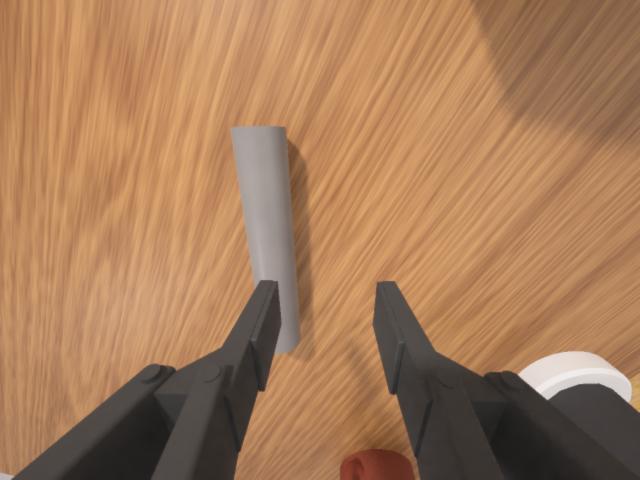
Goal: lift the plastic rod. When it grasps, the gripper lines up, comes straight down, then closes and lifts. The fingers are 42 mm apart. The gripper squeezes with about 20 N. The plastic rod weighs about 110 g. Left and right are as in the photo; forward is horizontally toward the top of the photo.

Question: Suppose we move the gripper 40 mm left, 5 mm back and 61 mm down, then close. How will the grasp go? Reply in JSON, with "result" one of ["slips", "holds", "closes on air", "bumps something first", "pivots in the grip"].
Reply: {"result": "holds"}

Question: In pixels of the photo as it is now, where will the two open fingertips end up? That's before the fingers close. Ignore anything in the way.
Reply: (240, 253) and (299, 253)

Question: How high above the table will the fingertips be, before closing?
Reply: 19 mm

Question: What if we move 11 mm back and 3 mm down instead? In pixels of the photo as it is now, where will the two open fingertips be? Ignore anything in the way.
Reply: (282, 316) and (371, 318)

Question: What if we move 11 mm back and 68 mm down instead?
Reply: (298, 256) and (355, 256)

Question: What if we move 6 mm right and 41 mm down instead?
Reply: (302, 260) and (372, 260)
